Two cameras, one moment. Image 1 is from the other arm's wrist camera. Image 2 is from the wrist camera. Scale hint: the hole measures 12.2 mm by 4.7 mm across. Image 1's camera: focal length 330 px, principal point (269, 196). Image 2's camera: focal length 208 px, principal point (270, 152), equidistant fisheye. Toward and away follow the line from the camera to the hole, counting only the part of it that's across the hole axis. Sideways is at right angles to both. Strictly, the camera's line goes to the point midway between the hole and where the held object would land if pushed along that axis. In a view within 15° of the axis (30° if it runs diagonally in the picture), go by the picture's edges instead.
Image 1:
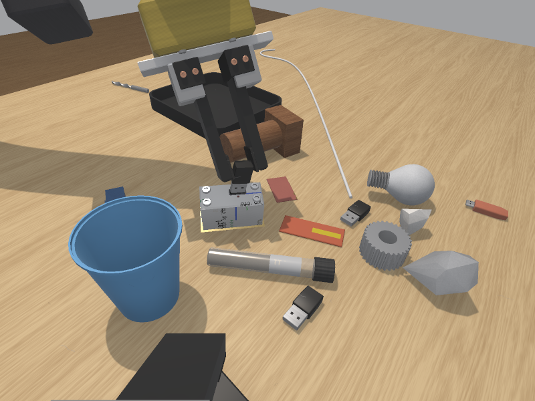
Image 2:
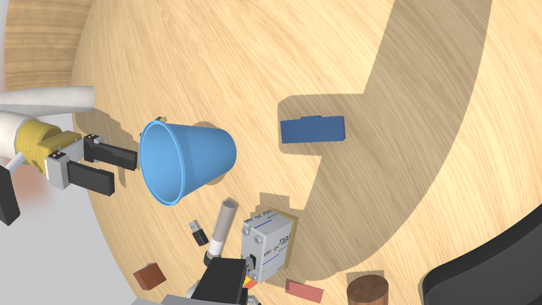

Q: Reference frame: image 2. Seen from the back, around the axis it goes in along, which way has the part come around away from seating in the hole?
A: Counterclockwise
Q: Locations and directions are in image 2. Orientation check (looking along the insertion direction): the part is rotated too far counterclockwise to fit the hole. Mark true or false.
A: True
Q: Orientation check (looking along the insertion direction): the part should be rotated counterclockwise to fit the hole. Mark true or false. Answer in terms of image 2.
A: False
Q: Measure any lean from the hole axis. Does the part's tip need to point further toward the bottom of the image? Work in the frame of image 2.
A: Yes
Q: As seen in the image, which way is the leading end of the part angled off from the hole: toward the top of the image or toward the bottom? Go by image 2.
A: top
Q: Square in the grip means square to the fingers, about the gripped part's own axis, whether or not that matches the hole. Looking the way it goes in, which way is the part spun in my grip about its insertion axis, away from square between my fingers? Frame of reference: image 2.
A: Clockwise
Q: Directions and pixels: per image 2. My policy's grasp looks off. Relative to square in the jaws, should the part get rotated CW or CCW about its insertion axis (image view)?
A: CCW
